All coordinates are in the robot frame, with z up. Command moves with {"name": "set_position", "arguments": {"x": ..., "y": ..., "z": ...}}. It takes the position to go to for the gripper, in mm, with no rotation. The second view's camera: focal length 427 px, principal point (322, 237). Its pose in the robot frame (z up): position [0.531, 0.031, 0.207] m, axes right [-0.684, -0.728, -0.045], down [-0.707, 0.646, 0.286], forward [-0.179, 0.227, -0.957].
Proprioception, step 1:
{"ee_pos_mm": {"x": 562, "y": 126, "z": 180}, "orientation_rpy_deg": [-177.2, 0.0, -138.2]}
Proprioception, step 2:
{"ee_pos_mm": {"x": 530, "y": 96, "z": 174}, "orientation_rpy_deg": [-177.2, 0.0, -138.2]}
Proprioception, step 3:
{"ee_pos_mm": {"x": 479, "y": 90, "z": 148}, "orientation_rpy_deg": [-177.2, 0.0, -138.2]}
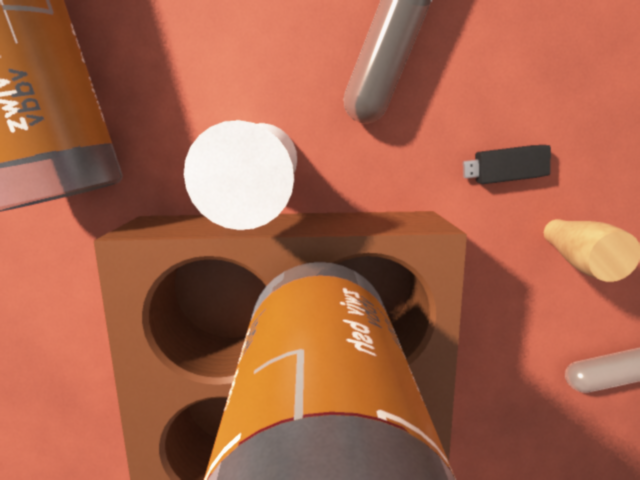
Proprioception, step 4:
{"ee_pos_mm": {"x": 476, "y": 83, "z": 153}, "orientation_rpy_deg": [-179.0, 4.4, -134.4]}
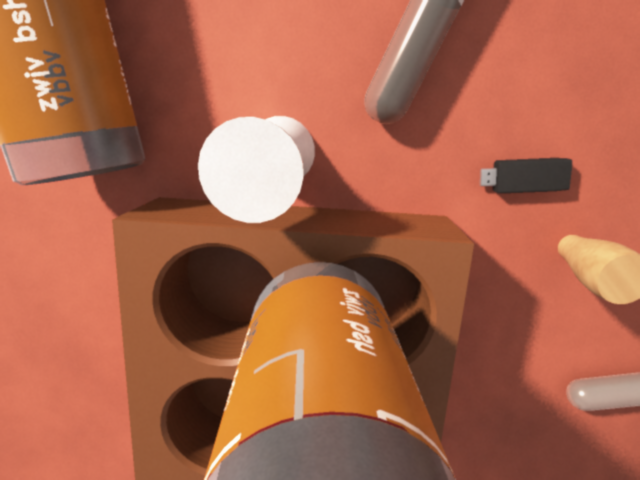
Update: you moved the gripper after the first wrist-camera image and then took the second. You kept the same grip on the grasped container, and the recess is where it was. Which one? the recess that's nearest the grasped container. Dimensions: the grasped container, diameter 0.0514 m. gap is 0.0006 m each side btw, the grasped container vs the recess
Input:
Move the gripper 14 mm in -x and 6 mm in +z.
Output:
{"name": "set_position", "arguments": {"x": 462, "y": 83, "z": 159}}
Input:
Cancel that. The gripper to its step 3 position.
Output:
{"name": "set_position", "arguments": {"x": 479, "y": 90, "z": 148}}
